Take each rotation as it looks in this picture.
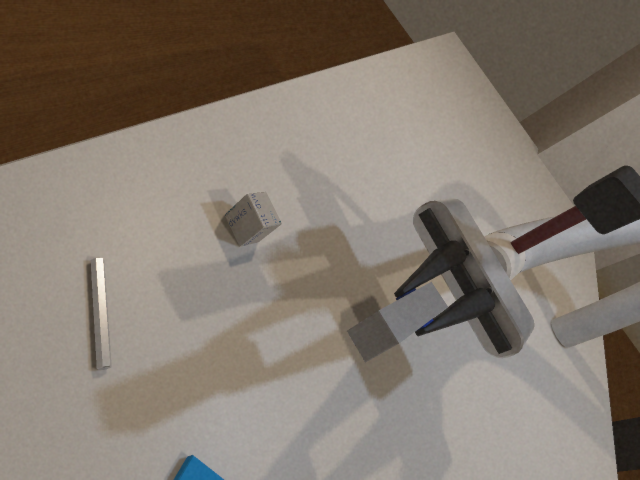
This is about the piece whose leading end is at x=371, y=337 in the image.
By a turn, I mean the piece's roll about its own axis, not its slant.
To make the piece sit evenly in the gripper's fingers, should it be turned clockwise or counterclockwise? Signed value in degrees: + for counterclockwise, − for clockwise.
-5

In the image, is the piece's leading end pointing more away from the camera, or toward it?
Toward
